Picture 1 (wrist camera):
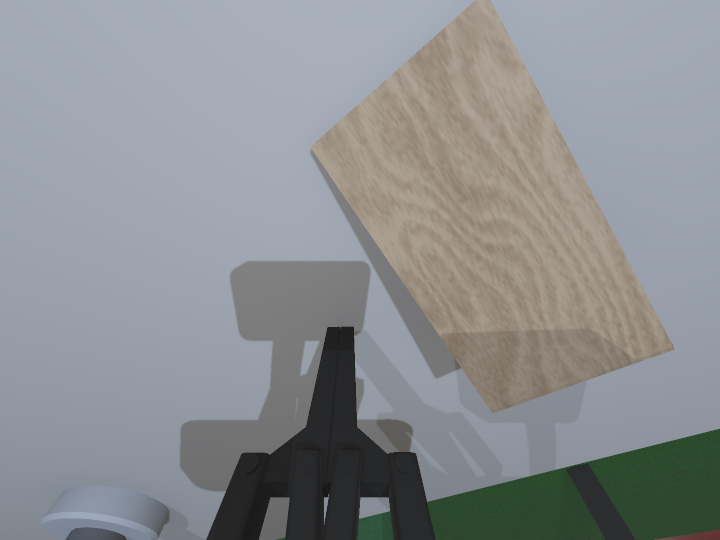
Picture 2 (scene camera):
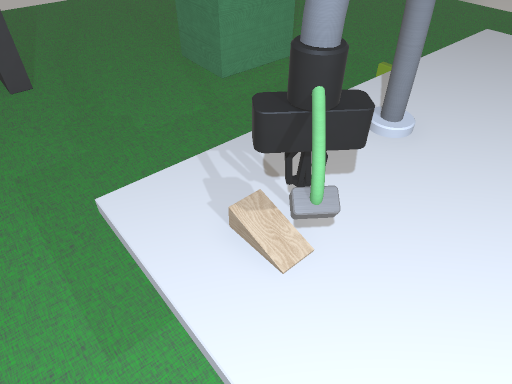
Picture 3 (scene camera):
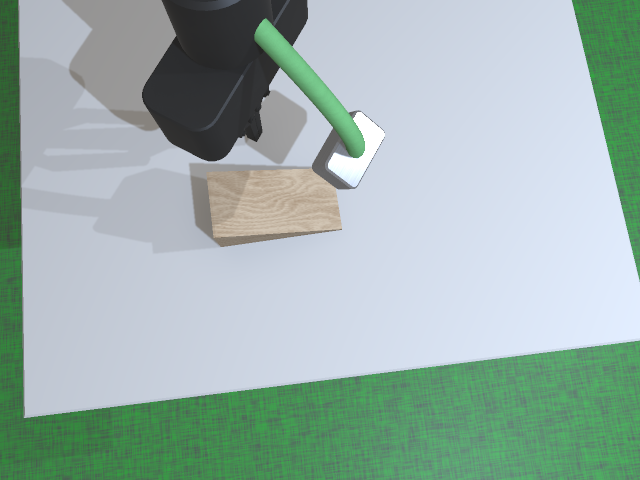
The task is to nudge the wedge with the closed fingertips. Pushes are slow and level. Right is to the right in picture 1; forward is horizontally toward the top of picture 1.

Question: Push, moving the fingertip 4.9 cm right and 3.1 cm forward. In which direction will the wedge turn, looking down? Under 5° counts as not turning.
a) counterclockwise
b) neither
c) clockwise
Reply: b

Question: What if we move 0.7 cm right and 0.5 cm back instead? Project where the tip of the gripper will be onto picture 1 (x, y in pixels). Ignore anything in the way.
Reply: [356, 343]
